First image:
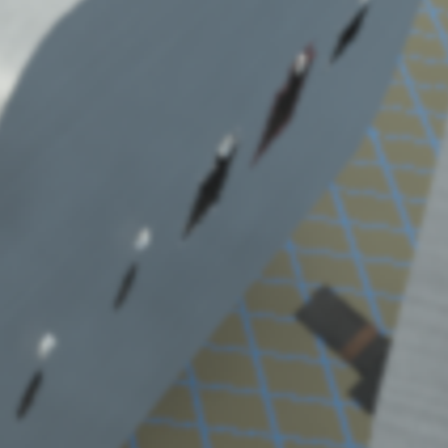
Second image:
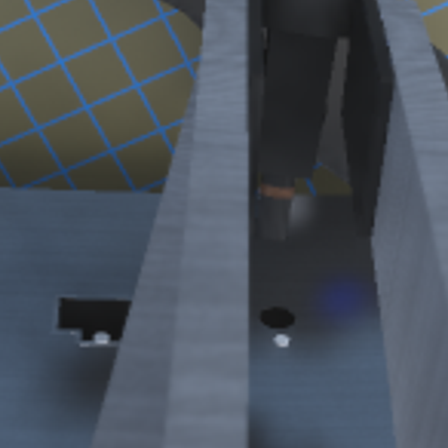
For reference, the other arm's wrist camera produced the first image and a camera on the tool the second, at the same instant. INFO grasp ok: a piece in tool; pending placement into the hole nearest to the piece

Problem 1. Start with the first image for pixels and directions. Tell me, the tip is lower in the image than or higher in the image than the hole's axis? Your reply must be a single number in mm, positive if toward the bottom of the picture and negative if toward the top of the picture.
-5.1

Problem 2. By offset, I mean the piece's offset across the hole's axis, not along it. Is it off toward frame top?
Yes

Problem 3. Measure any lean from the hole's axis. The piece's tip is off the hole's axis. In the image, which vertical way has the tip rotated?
Up
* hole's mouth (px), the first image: (126, 286)
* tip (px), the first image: (308, 299)
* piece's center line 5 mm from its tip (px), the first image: (348, 334)
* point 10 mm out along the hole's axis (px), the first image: (221, 324)
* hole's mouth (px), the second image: (277, 317)
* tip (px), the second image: (269, 236)
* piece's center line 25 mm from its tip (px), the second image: (300, 42)
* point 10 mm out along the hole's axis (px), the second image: (284, 259)
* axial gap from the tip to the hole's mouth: 16.4 mm
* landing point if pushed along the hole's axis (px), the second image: (258, 336)
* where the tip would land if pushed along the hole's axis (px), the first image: (149, 236)

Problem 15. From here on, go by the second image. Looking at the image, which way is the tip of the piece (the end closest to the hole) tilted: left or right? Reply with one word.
left

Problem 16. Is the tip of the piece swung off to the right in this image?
No.

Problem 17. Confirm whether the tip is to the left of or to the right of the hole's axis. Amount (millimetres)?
left, 2.3 mm

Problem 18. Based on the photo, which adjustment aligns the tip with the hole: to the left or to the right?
right
